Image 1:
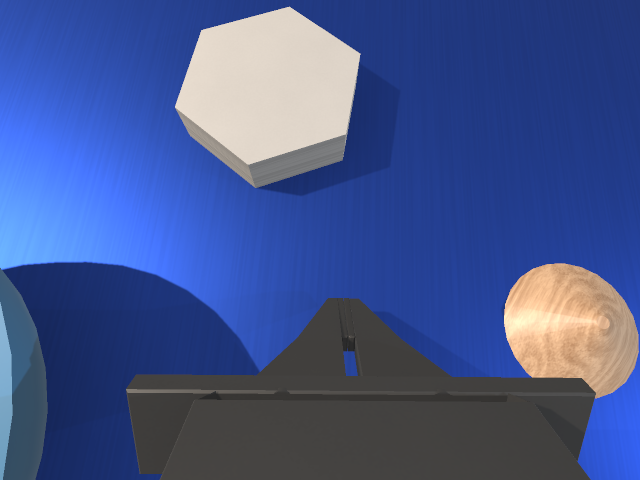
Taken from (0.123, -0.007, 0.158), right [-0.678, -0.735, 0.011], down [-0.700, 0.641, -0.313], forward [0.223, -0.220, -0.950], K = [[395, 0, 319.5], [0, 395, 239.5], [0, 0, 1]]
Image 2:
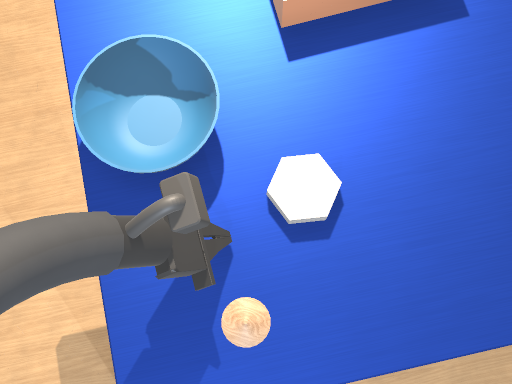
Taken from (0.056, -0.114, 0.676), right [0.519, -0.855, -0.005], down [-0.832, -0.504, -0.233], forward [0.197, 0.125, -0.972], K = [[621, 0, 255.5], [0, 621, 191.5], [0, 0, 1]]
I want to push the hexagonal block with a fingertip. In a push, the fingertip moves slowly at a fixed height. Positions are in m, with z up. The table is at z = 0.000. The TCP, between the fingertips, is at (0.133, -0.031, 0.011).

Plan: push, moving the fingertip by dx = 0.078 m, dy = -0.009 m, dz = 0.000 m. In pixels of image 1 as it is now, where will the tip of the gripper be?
(229, 153)

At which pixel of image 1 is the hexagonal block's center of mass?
(272, 95)

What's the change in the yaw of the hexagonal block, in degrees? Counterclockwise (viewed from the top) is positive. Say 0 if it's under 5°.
-14

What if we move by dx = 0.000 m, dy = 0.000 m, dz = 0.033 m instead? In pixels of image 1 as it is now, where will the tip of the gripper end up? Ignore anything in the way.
(350, 286)

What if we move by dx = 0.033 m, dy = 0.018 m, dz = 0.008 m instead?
(246, 267)

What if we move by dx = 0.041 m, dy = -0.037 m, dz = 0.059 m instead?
(351, 69)
